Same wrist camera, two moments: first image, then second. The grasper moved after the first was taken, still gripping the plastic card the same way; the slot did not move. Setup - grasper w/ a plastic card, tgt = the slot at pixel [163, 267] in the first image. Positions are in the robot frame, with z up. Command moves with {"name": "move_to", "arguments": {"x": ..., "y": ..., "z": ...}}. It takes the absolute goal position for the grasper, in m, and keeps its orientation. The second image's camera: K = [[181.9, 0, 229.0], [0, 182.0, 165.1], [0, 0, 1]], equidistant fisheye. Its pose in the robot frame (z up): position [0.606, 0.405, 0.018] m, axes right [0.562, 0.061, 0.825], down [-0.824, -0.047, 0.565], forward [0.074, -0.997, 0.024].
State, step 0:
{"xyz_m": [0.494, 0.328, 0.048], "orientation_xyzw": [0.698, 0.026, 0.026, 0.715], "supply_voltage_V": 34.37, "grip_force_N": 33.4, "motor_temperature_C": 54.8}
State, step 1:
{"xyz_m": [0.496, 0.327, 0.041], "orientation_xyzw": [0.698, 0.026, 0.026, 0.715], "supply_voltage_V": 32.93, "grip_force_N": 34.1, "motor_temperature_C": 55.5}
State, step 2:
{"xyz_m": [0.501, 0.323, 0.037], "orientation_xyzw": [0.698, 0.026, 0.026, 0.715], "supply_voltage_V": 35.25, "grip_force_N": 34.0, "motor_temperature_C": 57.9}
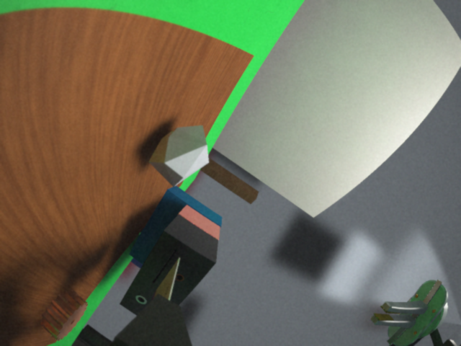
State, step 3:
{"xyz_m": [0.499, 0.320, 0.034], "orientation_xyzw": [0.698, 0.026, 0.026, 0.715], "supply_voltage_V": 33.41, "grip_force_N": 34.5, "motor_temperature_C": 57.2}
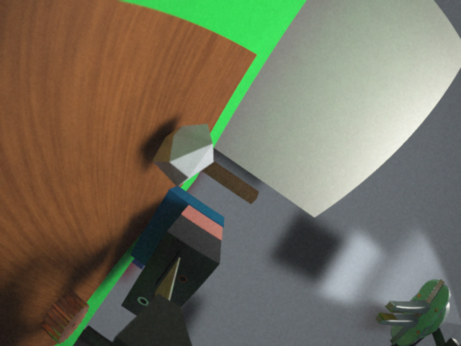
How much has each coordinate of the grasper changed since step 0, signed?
[0.005, -0.008, -0.014]
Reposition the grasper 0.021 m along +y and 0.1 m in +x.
{"name": "move_to", "arguments": {"x": 0.599, "y": 0.341, "z": 0.034}}
